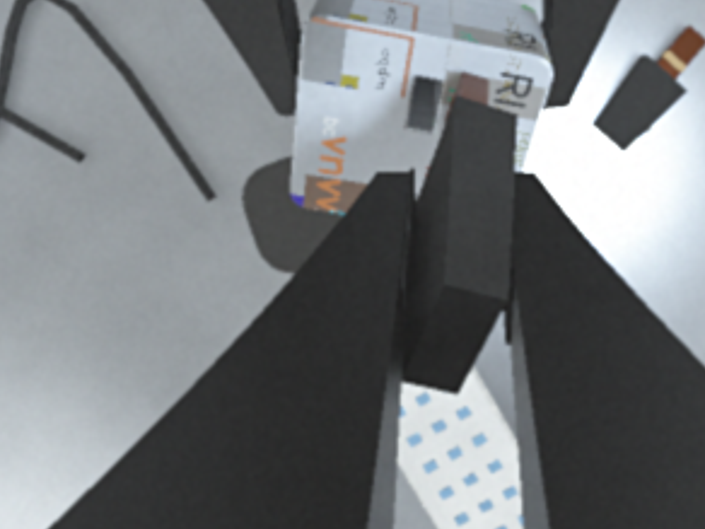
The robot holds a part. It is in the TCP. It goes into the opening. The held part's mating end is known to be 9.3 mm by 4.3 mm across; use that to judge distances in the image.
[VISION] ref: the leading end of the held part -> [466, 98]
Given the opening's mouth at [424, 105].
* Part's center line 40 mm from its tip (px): [455, 278]
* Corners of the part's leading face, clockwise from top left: [462, 70], [487, 78], [469, 125], [445, 118]
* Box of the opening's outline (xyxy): [405, 76, 443, 133]
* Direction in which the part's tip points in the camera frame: [0.01, -0.60, 0.80]
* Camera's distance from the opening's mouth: 11.3 cm
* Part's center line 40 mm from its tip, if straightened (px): [471, 275]
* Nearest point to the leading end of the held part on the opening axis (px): [424, 110]
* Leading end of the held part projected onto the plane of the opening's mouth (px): [465, 94]
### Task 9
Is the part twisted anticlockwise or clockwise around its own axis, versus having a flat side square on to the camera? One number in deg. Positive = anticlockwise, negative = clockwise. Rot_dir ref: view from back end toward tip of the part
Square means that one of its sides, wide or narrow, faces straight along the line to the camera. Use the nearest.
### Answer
-16
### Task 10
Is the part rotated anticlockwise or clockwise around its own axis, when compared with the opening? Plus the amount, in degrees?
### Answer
Clockwise, 7°
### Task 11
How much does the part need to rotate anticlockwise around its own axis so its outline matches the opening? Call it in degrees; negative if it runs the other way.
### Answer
+7
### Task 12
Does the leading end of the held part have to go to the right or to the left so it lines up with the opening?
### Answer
Left
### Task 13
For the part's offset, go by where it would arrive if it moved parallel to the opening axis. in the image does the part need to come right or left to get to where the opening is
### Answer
left
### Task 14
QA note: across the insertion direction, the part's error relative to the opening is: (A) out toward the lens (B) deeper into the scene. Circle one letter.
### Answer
A
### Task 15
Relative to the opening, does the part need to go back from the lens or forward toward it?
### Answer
Back from the lens, 2 mm.
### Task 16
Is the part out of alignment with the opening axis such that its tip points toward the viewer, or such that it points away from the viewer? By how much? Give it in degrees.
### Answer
Toward, 1°
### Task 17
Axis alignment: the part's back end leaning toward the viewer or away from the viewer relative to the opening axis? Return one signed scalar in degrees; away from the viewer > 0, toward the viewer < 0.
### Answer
+1
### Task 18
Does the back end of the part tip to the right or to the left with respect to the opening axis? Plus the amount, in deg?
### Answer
Left, 2°
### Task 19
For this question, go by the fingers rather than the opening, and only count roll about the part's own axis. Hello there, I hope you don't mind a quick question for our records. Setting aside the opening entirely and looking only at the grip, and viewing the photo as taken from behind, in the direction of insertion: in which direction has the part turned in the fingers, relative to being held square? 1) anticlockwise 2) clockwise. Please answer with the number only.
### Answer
2
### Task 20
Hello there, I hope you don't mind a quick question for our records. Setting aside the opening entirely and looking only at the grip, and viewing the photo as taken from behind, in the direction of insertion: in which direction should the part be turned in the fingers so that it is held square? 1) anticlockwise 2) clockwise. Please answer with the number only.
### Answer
1
